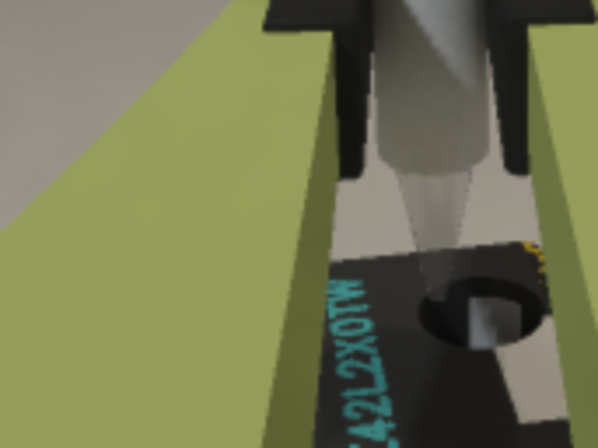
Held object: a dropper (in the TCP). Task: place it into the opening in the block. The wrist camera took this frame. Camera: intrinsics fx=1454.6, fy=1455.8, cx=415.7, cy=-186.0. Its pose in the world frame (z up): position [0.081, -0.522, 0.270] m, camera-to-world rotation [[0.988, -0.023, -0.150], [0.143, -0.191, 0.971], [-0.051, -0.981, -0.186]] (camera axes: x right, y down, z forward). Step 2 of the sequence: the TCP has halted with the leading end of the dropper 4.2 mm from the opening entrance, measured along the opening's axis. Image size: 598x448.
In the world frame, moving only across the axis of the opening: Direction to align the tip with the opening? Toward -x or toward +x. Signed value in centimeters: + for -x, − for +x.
-0.41
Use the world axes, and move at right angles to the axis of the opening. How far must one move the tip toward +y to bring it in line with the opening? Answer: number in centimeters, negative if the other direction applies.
0.45
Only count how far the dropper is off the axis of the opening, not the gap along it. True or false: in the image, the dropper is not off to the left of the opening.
False
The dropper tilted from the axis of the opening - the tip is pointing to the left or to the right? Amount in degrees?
0°
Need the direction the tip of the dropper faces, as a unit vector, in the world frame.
[-0.03, 0.04, -1.00]
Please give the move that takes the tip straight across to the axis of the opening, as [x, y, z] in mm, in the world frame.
[4.1, 4.5, 0.1]
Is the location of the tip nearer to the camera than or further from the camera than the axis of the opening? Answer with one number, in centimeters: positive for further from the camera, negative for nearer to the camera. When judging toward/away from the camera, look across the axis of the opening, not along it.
-0.39
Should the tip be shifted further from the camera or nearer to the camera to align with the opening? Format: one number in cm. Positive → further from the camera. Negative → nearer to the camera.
0.39
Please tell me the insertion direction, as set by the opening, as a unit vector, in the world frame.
[-0.03, 0.04, -1.00]
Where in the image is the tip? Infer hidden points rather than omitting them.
(437, 297)
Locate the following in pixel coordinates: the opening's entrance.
(481, 311)
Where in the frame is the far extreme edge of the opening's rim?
(479, 276)
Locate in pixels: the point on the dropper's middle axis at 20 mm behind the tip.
(432, 121)
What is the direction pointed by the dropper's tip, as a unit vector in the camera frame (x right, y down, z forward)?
[0.03, 0.97, 0.23]
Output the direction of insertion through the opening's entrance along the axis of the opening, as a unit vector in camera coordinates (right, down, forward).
[0.03, 0.97, 0.23]
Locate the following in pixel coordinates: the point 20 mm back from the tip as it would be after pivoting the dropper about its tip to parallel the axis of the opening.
(432, 121)
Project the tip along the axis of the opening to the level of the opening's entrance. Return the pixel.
(438, 332)
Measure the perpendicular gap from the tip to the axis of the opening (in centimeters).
0.60
